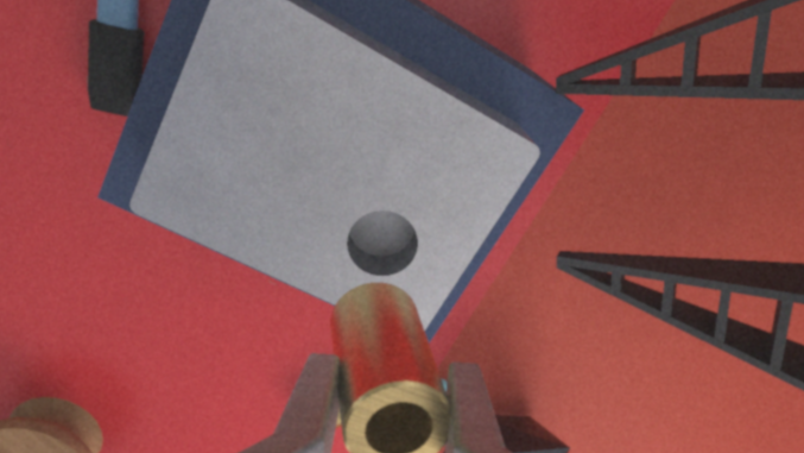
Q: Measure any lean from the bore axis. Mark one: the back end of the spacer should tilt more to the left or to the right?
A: left
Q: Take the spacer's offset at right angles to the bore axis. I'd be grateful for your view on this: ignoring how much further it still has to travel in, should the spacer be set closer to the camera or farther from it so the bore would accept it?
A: farther
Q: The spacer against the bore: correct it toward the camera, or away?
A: away
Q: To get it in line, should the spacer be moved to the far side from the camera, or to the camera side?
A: To the far side from the camera, 8.1 mm.
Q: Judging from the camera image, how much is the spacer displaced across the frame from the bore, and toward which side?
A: 2.3 mm toward the left
